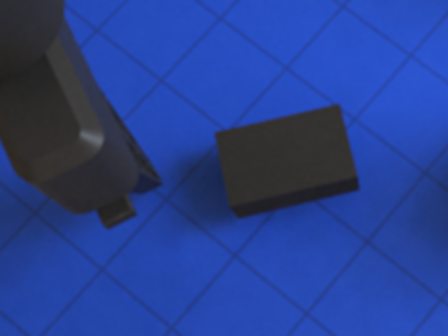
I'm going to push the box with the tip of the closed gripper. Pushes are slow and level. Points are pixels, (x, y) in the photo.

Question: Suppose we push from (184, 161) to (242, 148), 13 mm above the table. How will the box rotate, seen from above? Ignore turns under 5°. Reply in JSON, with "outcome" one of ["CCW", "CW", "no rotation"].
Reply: {"outcome": "CW"}
